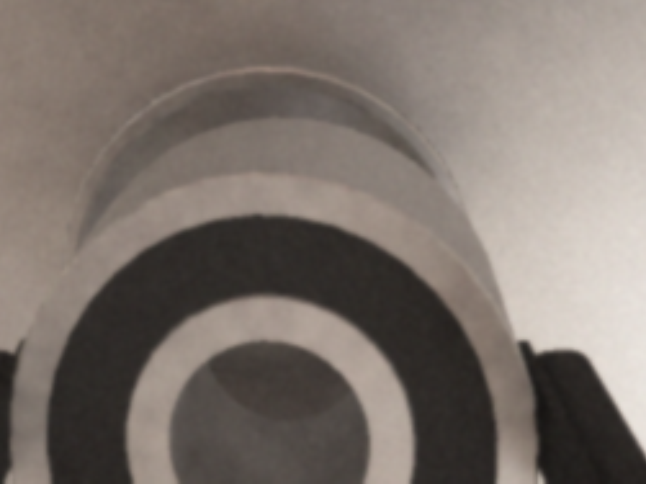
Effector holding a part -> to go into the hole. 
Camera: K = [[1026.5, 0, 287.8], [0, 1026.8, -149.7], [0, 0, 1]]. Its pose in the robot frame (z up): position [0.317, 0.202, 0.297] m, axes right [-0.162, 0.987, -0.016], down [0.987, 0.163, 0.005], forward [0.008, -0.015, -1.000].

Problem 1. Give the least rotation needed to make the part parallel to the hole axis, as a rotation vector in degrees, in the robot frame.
[-3, 1, 0]

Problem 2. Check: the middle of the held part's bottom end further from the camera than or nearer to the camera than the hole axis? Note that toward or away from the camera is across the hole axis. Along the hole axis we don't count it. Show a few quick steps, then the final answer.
Leading end at [285, 336], hole at [268, 276]
Gap along the axis ≈ 17.7 mm
Pushed straight in, it lands at [288, 267]
Its miss has a component of 10.1 px nearer to the camera
Scale that way ≈ 8.11 px/mm
Offset = 10.1 / 8.11 = 1.2 mm
Answer: nearer

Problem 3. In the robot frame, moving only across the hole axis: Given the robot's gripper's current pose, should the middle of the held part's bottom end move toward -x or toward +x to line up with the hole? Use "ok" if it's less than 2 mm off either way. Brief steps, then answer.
Move to the right ≈ -2.4 mm, along [-0.10, 0.99, 0.00]
Move further from the camera ≈ 1.2 mm, along [0.99, 0.10, 0.00]
x: -2.4 × -0.1 + 1.2 × 0.99 = 1.4 mm
Answer: ok

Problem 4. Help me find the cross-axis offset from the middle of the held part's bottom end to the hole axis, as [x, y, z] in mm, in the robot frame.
[1.5, -2.2, 0.0]

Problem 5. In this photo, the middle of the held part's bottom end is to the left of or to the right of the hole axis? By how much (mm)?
right, 2.4 mm
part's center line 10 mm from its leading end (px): [278, 384]
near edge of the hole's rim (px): [280, 88]
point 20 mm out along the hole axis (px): [261, 357]
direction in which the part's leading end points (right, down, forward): [0.07, 0.01, 1.00]
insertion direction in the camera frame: [0.02, -0.01, 1.00]
